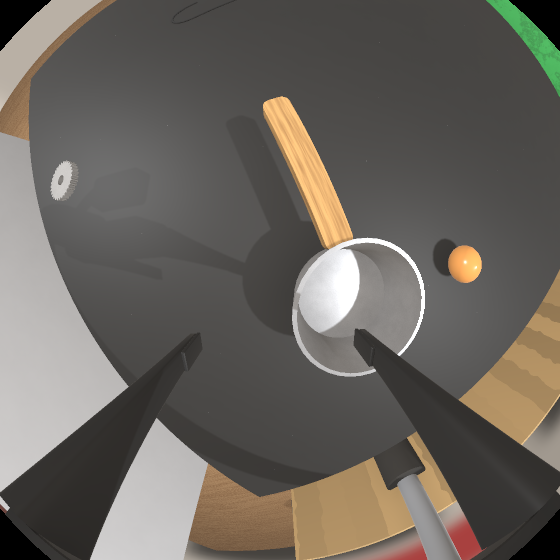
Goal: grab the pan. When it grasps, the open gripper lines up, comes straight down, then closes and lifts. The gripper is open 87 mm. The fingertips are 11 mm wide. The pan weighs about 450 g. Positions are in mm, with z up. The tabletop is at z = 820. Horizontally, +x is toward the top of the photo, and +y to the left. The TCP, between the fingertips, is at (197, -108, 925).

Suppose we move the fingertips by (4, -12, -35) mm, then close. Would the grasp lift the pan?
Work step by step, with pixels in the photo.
Open fingertips: (232, 315) and (354, 311)
Their height above the table: 70 mm
Way in: clear.
Between the pads: nothing. They close 6 mm short of it.
Answer: No.

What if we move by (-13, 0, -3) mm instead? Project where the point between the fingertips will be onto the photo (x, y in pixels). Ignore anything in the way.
(277, 359)

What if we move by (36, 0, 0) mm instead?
(277, 276)

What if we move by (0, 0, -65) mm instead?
(276, 307)

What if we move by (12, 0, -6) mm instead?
(277, 316)

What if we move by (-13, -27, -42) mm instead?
(312, 332)

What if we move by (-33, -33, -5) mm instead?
(329, 382)

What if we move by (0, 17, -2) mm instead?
(247, 339)

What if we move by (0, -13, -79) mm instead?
(292, 303)
